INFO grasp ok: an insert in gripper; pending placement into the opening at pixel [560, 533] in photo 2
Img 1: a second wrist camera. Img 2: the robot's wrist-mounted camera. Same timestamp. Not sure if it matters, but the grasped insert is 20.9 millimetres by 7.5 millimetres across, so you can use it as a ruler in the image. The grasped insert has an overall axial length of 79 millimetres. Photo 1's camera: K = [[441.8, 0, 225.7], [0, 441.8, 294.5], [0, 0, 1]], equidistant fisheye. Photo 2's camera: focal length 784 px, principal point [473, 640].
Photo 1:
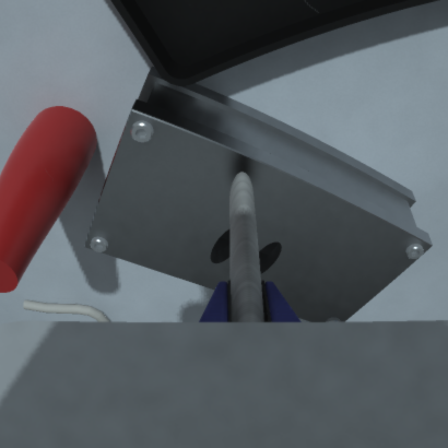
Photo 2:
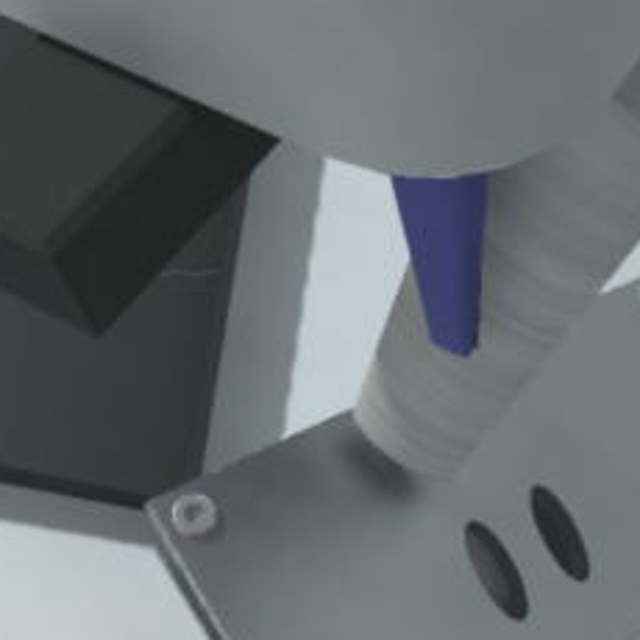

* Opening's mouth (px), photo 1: [264, 260]
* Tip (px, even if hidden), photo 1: [241, 199]
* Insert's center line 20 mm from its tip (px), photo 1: [243, 239]
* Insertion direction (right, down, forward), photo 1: [0.04, -0.79, 0.62]
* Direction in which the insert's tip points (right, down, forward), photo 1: [0.00, -0.72, 0.70]
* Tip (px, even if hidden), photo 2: [403, 444]
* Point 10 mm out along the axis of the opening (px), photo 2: [585, 523]
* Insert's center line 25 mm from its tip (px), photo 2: [442, 375]
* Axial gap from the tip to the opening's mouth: 8 mm
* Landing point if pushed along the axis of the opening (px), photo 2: [391, 457]
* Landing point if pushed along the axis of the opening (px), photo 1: [241, 185]

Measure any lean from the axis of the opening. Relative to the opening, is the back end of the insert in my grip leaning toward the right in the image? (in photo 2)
No

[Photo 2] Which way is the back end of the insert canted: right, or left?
It's canted left.

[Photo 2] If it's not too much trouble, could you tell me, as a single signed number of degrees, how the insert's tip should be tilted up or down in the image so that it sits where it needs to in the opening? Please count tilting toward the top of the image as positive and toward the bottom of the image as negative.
+5.4°

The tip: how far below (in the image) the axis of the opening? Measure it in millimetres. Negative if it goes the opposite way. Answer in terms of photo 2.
-11

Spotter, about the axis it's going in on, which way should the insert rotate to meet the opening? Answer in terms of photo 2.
Clockwise

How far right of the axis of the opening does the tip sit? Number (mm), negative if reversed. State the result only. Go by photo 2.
-35

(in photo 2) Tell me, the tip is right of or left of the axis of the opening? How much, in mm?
35 mm left
